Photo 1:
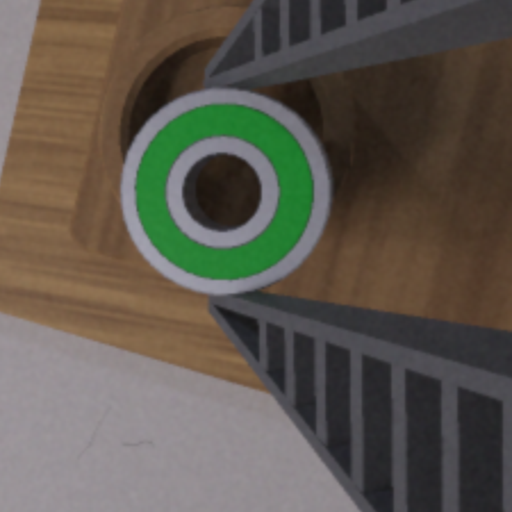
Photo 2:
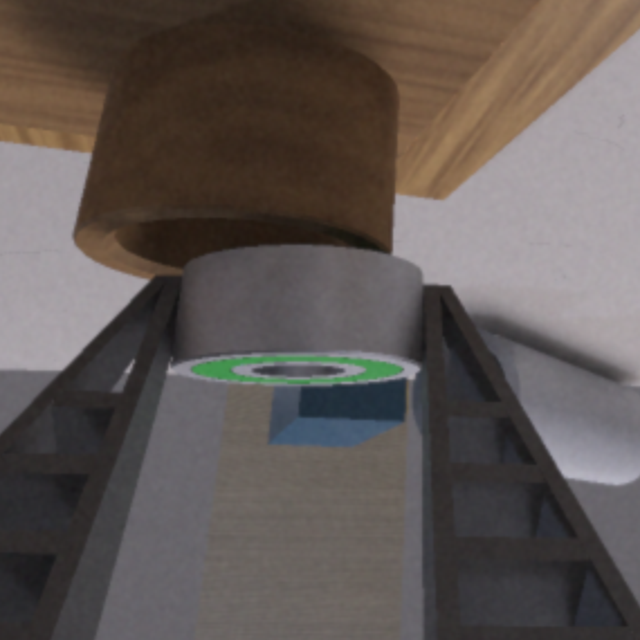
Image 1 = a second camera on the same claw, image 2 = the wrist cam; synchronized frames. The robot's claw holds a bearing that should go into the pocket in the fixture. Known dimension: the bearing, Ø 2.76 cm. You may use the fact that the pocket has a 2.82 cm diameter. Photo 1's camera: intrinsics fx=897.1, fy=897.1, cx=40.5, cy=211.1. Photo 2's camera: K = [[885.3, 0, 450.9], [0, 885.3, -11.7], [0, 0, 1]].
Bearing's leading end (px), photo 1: [231, 189]
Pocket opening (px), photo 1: [221, 132]
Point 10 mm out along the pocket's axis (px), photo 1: [213, 127]
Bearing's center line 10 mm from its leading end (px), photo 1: [221, 192]
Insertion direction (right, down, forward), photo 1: [0.31, -0.02, 0.95]
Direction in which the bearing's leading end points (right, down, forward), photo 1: [0.33, -0.06, 0.94]
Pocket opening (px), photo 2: [236, 257]
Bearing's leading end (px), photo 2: [304, 274]
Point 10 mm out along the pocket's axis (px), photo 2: [224, 346]
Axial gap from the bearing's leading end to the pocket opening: 2.1 mm
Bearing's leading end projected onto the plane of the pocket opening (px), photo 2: [306, 256]
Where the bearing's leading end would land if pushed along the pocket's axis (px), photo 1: [233, 189]

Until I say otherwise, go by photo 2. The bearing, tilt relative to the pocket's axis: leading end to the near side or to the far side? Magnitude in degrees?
1° to the near side

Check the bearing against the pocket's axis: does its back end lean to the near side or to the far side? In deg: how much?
1° to the far side

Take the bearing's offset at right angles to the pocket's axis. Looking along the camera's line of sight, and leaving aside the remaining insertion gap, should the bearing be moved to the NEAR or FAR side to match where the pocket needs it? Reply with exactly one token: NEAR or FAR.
FAR

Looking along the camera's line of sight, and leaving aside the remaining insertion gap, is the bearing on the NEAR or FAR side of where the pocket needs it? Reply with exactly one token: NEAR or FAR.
NEAR

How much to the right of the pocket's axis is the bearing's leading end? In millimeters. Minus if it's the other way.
8.2
